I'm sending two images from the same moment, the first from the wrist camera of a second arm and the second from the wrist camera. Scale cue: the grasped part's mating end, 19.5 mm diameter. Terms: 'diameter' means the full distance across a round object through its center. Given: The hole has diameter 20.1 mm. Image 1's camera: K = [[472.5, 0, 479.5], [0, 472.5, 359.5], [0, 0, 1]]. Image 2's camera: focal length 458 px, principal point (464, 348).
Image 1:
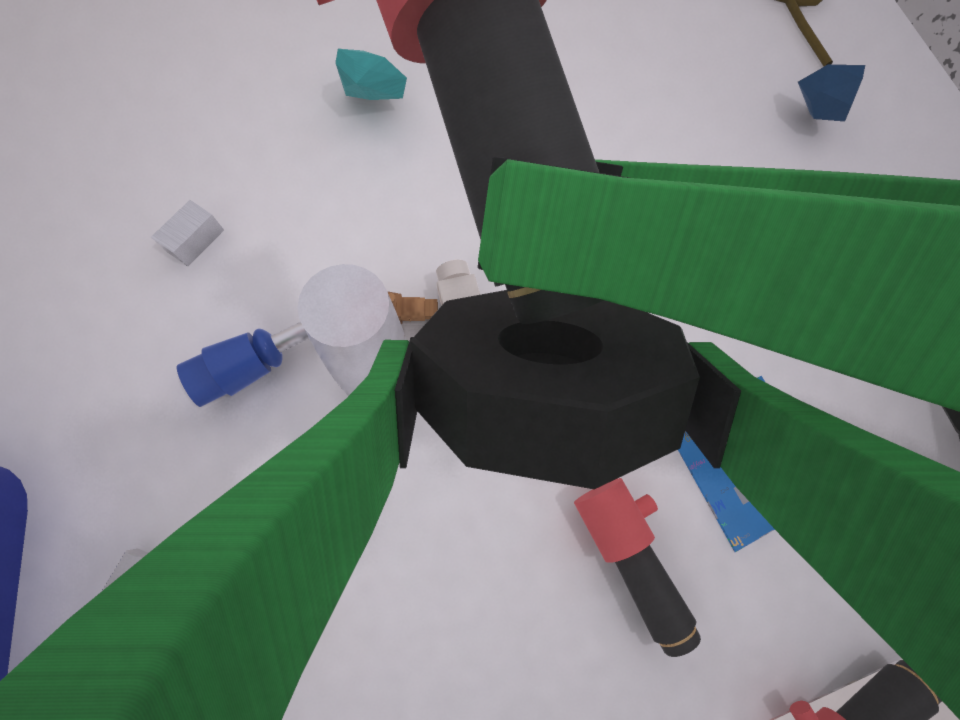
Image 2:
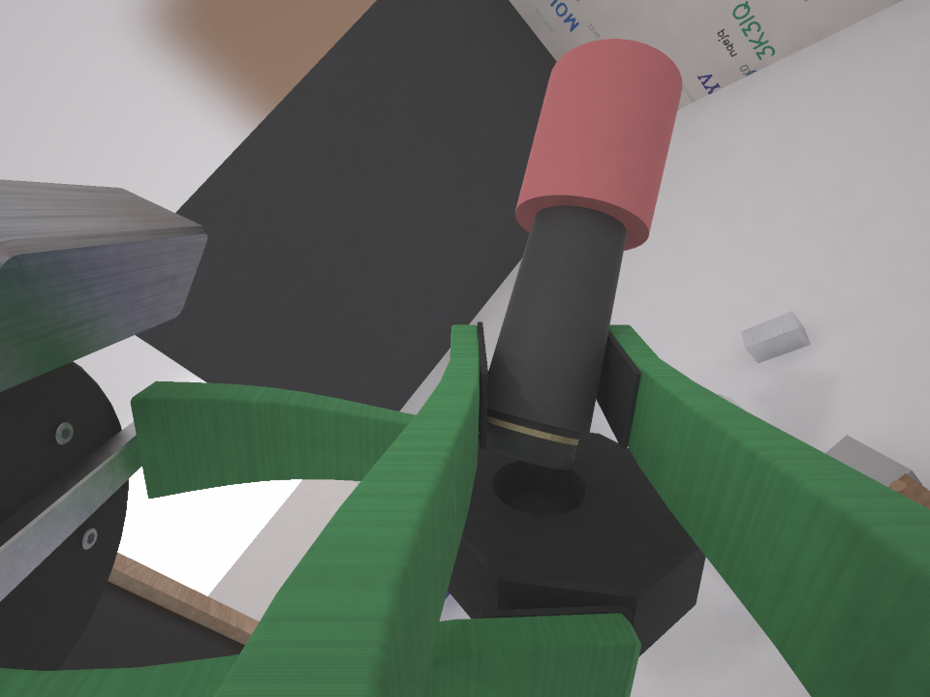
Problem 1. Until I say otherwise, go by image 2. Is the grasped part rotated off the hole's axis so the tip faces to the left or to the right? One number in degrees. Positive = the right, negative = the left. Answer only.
-10

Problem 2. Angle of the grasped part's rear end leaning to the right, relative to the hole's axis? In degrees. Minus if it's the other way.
10

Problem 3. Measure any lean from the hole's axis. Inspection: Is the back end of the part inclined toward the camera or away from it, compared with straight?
The back end is inclined 25° away from the camera.

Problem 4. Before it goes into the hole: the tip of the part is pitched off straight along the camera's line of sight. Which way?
Toward the lens

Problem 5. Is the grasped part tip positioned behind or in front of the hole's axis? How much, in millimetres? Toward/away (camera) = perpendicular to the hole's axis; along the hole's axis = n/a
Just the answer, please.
in front, 3 mm

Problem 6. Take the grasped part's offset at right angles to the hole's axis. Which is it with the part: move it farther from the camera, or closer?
Move it farther from the camera, 3 mm.

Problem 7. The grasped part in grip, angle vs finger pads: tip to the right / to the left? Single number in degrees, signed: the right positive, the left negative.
-15
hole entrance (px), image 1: (549, 340)
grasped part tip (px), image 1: (570, 305)
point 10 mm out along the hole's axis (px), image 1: (555, 290)
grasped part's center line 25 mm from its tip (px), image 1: (524, 165)
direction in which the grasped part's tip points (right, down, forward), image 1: [0.34, 0.92, 0.17]
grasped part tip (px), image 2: (523, 455)
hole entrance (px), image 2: (538, 484)
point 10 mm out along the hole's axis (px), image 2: (541, 443)
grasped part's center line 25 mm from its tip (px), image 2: (552, 338)
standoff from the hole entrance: 9 mm
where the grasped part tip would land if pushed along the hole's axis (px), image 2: (521, 492)
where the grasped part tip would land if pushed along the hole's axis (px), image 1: (565, 349)

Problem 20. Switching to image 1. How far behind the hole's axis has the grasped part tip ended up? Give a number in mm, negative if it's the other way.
-4

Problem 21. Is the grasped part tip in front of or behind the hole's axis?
in front

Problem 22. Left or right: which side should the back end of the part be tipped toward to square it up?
Right

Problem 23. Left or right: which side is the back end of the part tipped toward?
Left

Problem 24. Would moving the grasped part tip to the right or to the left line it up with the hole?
left

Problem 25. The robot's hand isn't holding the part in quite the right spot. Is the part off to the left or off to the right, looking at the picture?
It's off to the right.
